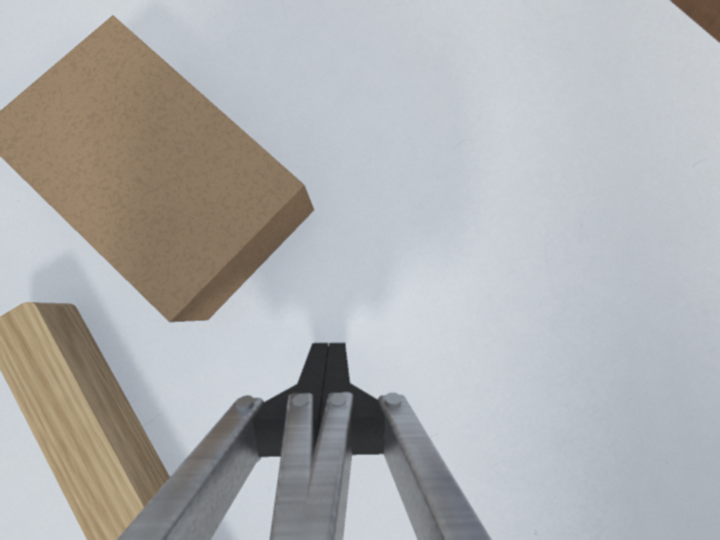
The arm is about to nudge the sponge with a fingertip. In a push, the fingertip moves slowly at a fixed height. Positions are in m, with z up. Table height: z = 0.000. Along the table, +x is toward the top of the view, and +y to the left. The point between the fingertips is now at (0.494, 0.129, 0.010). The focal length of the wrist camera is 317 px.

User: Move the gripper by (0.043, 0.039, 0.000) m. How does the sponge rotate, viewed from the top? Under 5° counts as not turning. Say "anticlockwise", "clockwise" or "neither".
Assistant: neither

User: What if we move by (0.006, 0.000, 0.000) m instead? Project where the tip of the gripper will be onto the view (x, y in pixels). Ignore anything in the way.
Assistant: (329, 342)
